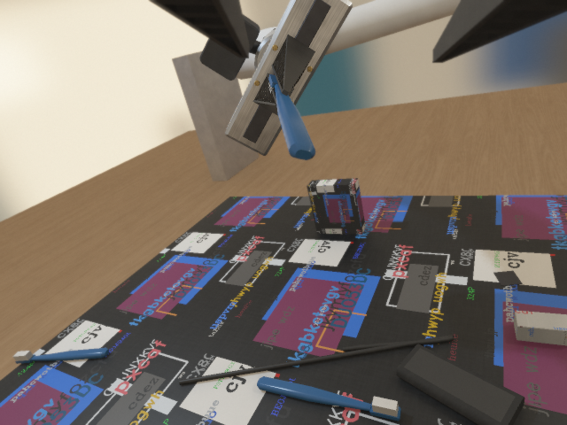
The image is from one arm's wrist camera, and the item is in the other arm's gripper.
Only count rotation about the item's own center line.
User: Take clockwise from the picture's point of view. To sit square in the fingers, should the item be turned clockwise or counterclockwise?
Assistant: Clockwise
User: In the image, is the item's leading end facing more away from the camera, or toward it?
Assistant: Toward
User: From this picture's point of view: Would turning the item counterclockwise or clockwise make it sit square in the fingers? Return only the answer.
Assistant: Clockwise
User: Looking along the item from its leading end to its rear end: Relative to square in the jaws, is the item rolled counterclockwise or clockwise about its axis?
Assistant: Counterclockwise
